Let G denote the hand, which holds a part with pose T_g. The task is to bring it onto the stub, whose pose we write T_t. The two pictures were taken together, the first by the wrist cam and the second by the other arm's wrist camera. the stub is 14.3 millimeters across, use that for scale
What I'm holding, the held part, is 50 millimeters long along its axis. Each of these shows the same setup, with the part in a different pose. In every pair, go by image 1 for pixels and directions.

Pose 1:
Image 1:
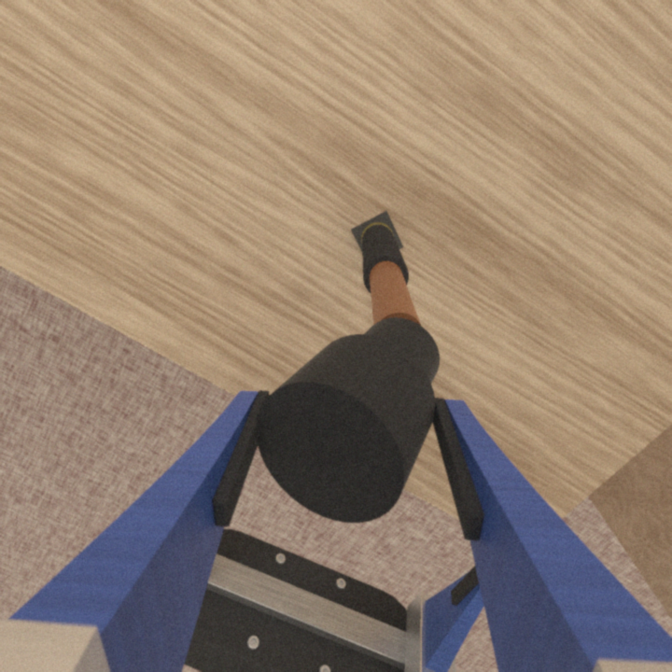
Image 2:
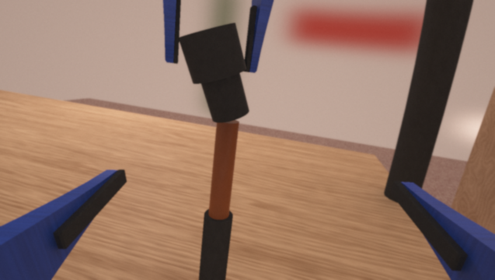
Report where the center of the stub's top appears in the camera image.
(398, 335)
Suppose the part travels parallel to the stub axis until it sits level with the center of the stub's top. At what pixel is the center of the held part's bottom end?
(398, 349)

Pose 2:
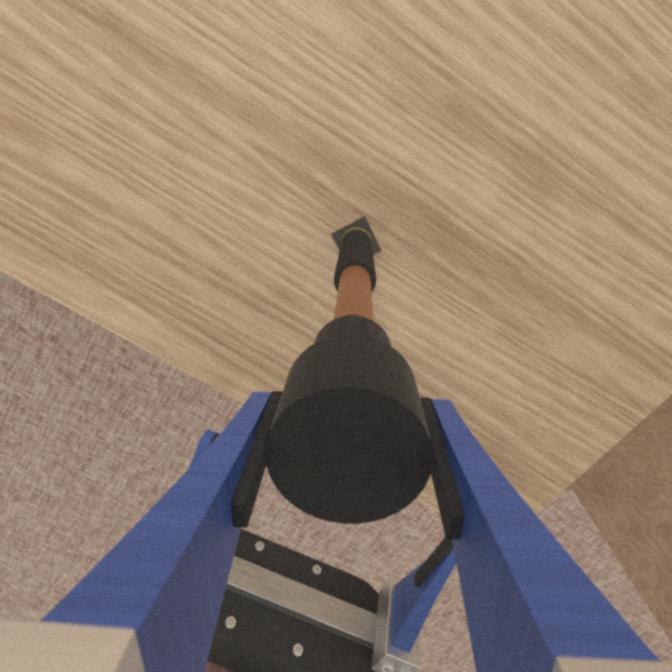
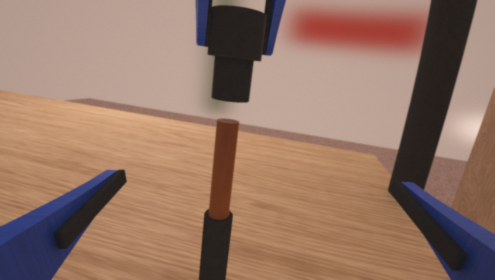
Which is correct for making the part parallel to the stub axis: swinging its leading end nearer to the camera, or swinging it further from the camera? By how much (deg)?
0°
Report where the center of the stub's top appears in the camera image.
(352, 334)
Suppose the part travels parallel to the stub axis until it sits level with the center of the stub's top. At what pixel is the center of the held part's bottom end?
(352, 334)

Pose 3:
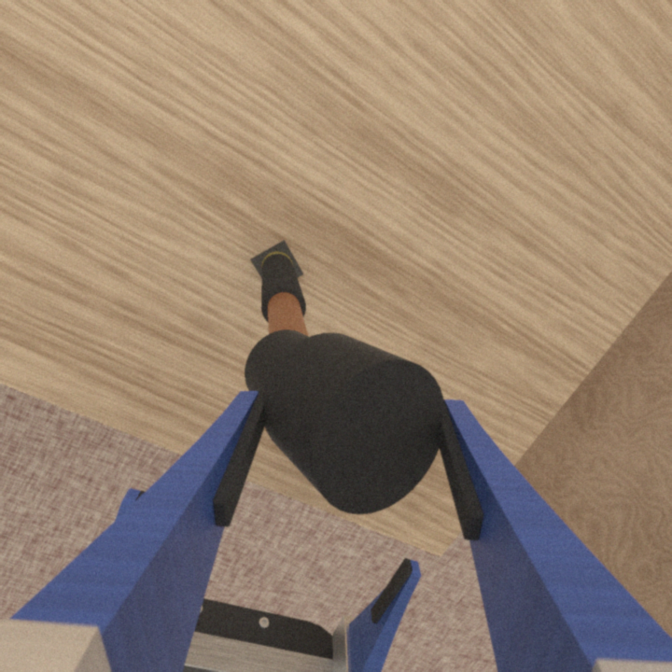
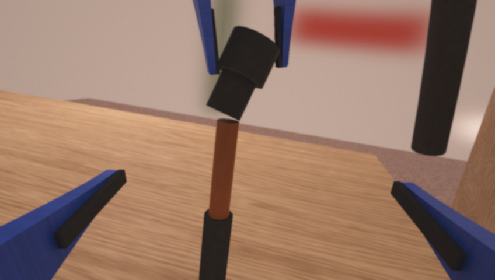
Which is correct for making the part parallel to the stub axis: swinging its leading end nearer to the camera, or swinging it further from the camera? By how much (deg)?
nearer, 3°
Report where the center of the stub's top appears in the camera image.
(293, 368)
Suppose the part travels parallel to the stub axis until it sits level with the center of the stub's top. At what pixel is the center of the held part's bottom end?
(282, 362)

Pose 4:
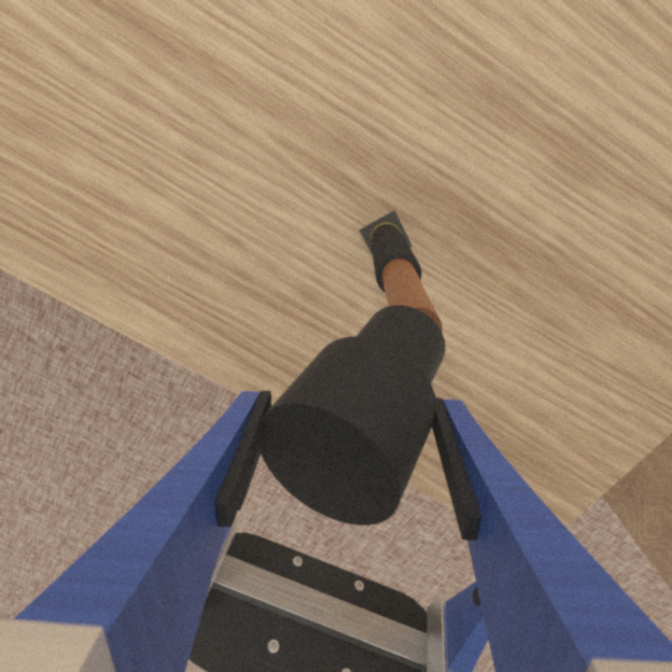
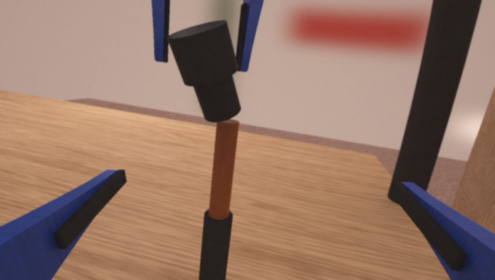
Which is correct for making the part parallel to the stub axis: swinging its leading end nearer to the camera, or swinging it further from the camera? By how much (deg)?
further, 3°
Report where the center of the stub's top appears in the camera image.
(417, 330)
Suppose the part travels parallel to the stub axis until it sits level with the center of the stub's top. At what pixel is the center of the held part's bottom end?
(403, 334)
